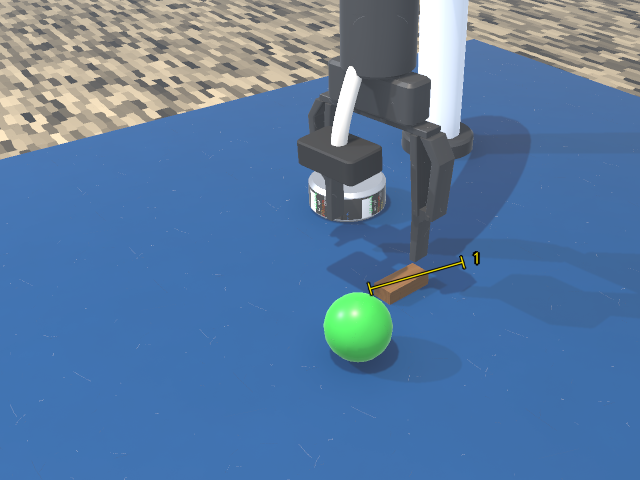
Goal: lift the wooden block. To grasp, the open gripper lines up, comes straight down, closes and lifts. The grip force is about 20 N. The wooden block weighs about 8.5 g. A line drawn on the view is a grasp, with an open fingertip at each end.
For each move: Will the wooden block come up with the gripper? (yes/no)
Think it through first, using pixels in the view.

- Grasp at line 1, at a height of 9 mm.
Open fingertips: (370, 288) and (462, 262)
Way in: clear.
The fingers overlap it by 4 mm from their tips.
Width at the pads: 52 mm
Once gripped, the pads press on it about 5° from head-on.
Weight: about 8.5 g
Center of mass: (401, 283), 2 mm horizontally from the middle of where it's gripped
The pads can hold that.
Answer: yes
